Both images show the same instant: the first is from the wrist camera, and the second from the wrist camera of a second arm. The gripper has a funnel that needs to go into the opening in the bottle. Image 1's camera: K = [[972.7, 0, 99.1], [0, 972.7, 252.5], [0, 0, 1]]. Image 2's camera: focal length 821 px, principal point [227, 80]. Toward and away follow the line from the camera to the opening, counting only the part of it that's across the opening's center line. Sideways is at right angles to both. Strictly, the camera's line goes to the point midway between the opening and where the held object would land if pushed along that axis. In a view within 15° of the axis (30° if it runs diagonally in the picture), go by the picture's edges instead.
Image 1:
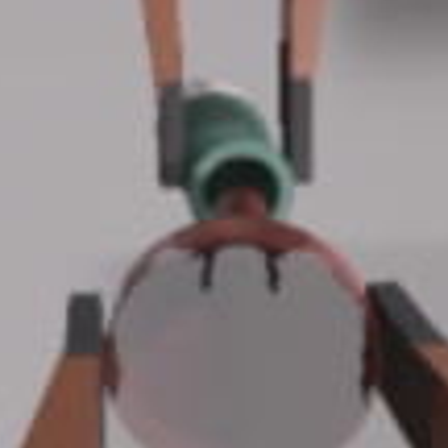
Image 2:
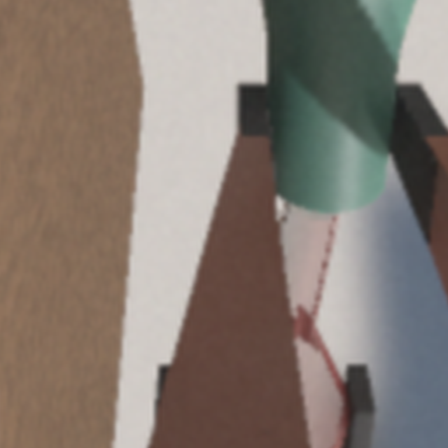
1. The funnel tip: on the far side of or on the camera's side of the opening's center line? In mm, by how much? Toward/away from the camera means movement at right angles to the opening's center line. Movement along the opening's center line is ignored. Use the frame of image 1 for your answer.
far side, 1.6 mm
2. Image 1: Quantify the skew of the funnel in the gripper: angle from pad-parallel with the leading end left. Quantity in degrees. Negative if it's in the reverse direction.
-8
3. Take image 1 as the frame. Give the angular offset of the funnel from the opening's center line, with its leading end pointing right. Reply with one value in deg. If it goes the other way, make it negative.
8
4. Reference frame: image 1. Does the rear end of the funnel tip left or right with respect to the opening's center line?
left
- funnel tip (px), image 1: [239, 214]
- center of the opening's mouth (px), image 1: [241, 193]
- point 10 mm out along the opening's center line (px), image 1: [247, 204]
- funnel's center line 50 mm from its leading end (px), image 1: [239, 305]
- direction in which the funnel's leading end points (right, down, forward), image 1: [0.13, -0.36, 0.92]
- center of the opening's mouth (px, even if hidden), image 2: [324, 176]
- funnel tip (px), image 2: [314, 201]
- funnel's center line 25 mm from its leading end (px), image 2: [293, 285]
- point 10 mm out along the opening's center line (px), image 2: [321, 215]
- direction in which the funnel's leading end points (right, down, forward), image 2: [0.13, -0.84, -0.53]
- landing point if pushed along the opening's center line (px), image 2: [316, 169]
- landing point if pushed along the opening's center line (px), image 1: [235, 204]
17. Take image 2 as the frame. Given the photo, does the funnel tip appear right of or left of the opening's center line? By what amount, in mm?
left, 1.7 mm
